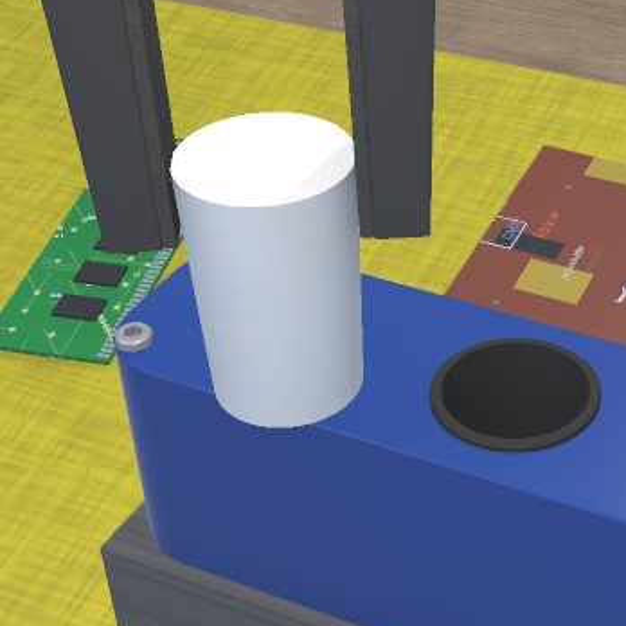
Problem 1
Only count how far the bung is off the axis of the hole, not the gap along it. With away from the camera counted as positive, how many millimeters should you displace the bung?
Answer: 5.7 mm
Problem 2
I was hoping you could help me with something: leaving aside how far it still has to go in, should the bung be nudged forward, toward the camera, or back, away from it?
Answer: back
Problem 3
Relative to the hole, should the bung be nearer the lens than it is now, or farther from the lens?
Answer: Farther
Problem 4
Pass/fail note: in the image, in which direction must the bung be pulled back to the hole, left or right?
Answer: Right
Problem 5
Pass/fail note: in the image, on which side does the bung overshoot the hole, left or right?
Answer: Left
